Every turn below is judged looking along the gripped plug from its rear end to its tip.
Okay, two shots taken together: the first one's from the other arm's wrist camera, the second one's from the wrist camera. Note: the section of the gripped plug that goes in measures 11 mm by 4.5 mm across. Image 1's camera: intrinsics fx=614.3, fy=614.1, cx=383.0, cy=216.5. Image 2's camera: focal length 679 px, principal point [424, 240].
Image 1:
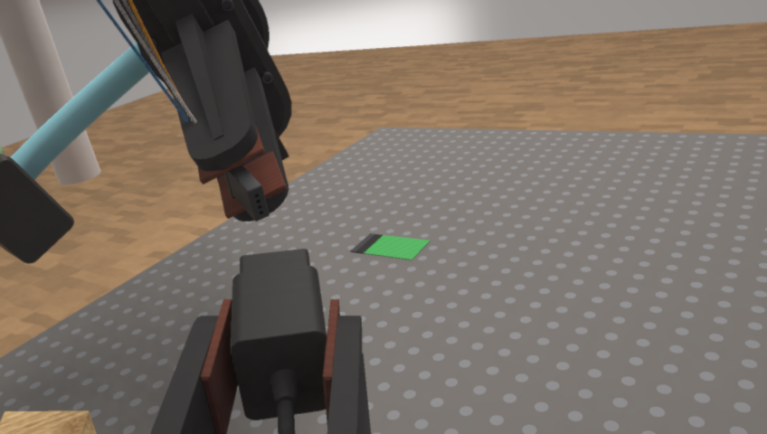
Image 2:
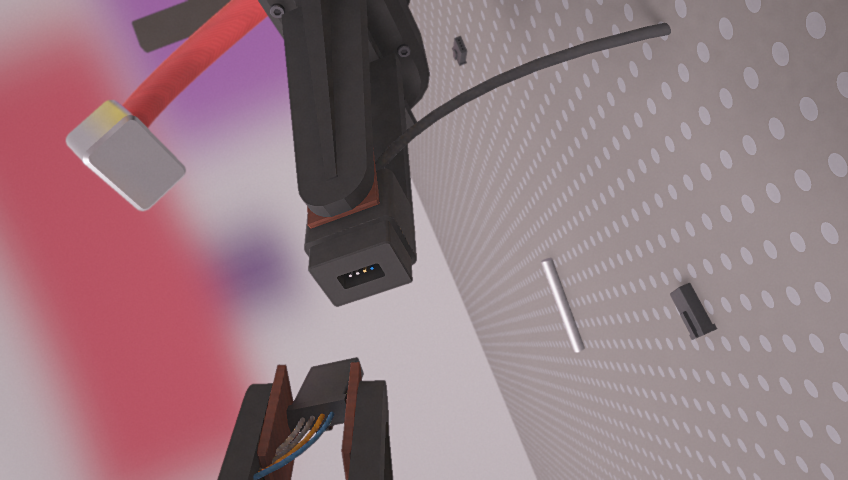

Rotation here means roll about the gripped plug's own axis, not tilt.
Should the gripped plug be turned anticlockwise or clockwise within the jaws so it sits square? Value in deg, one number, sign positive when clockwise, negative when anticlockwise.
14
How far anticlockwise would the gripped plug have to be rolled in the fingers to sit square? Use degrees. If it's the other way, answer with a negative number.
-14
